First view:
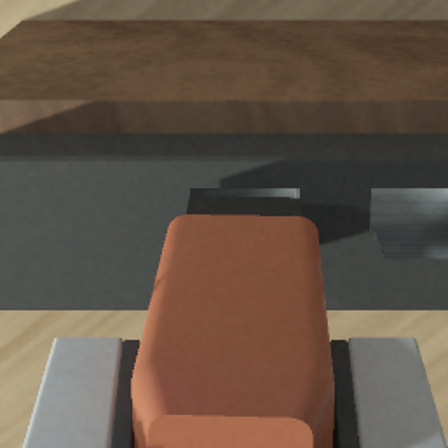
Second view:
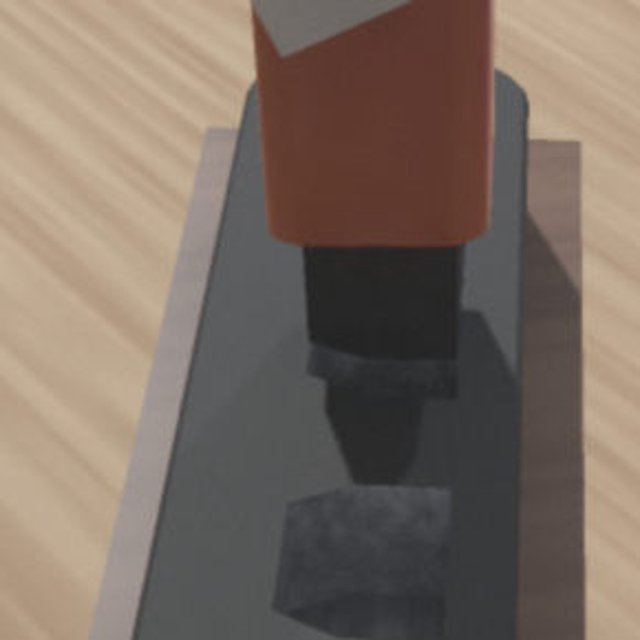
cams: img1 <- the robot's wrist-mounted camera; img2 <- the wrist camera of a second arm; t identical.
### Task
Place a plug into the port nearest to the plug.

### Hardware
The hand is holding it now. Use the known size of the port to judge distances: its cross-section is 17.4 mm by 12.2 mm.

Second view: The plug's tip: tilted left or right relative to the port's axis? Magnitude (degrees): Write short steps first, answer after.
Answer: Tip at [388, 303]
20 mm back along its center line: [380, 62]
If it were straight, that would be at [392, 67]
The difference has a component of 12.4 px left
At about 13.55 px/mm, that's 12.4 / 13.55 = 0.9 mm
Its rear end leans asin(0.9 / 20) = 3° that way, so its tip points right
So: Right, 3°

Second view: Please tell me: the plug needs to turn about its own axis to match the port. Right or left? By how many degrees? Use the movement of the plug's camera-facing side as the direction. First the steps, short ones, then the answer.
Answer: Across its tip, its midline runs from [314, 303] to [461, 303]
Matched to the port, that would run from [314, 303] to [461, 303]
So it's rolled about 0°
So: 0°

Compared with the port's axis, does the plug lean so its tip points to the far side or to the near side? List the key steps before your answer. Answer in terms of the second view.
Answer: Tip at [388, 303]
20 mm back along its center line: [380, 62]
If it were straight, that would be at [392, 67]
The difference has a component of 5.5 px to the far side
At about 6.54 px/mm, that's 5.5 / 6.54 = 0.8 mm
Its rear end leans asin(0.8 / 20) = 2° that way, so its tip points to the near side
So: Near side
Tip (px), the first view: [244, 230]
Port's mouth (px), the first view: [244, 223]
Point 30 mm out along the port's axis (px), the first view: [247, 324]
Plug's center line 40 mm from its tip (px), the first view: [234, 399]
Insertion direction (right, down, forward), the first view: [0.00, -0.23, 0.97]
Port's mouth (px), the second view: [386, 334]
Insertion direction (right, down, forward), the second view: [0.00, 0.67, 0.74]
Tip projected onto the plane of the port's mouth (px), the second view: [387, 334]
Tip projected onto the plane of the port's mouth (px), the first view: [244, 223]

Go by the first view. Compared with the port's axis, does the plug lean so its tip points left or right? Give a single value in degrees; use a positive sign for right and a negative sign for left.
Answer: 2

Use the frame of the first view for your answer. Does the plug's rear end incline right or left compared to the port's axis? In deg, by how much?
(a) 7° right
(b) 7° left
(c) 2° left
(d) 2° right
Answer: c
